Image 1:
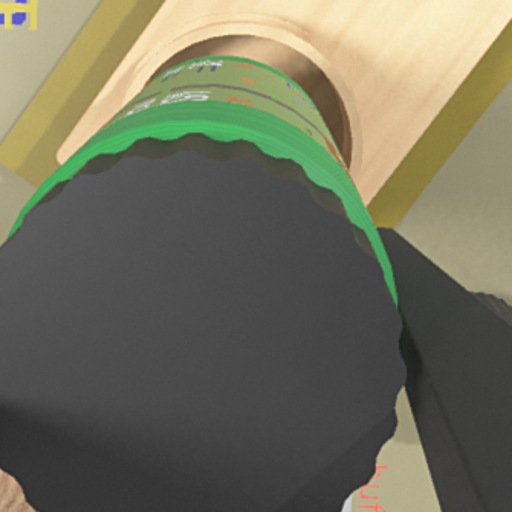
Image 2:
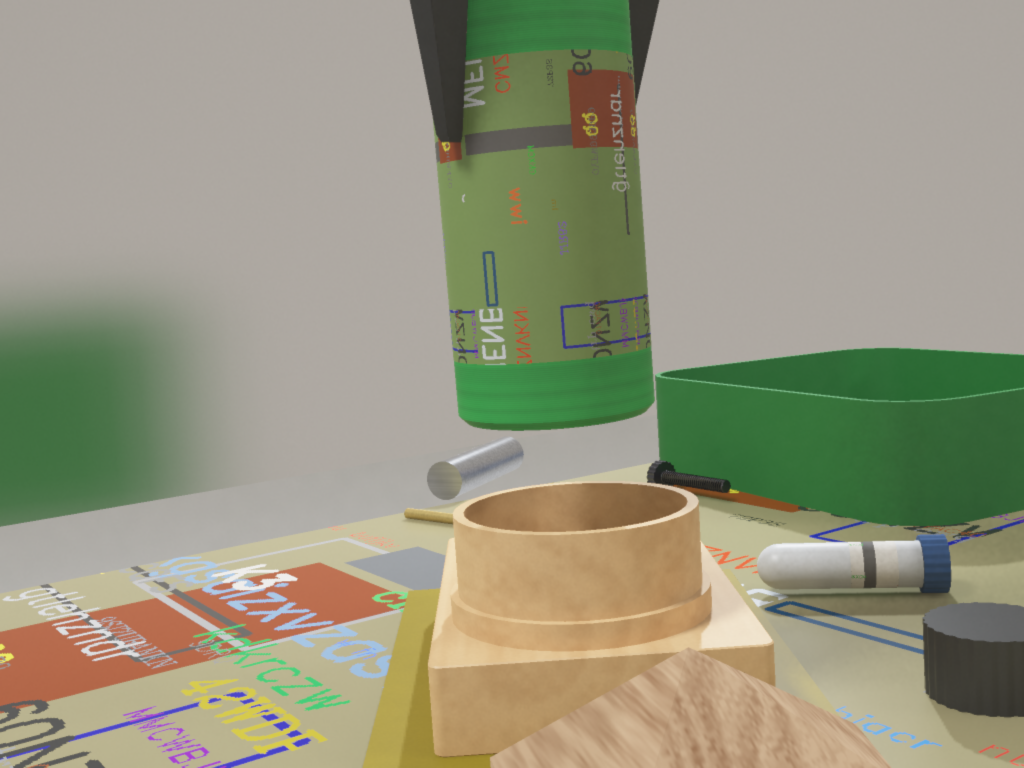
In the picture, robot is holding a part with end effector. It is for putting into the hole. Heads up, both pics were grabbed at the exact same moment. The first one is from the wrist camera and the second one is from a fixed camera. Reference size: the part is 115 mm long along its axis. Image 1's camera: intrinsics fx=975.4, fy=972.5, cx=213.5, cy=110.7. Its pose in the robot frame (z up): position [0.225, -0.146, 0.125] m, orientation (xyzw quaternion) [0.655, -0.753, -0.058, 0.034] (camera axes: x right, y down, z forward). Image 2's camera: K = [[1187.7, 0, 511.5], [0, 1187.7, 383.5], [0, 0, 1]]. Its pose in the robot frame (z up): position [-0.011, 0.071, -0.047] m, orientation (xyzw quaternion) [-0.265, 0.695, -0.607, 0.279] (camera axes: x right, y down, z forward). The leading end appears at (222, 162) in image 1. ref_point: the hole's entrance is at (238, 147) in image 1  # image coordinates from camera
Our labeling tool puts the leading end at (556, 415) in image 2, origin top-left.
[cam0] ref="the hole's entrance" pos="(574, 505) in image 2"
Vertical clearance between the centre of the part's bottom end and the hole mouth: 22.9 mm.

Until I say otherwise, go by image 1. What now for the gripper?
Shift the part 3.5 mm right. Then guide it straight in.
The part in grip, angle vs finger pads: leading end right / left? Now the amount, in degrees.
right, 1°
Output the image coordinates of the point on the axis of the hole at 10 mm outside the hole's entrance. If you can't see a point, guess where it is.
(238, 154)
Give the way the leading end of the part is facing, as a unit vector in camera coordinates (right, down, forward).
[0.04, -0.13, 0.99]
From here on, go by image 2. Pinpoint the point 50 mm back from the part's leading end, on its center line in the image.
(541, 207)
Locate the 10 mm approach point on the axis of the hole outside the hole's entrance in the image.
(572, 465)
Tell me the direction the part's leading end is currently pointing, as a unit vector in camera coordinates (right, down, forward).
[0.08, 0.99, 0.12]
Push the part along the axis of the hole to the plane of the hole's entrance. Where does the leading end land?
(562, 507)
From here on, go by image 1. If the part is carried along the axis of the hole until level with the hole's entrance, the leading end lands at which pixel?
(224, 145)
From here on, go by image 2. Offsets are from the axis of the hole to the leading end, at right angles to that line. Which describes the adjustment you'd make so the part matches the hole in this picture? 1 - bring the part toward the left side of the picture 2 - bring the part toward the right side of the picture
2
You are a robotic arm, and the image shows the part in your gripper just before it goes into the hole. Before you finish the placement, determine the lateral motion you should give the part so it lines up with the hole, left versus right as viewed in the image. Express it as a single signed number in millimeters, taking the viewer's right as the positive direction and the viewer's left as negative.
+3.0 mm
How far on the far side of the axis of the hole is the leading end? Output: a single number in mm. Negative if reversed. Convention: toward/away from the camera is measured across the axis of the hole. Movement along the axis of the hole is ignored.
-1.8
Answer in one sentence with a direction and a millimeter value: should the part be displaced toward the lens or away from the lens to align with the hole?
It should be displaced 1.8 mm away from the lens.
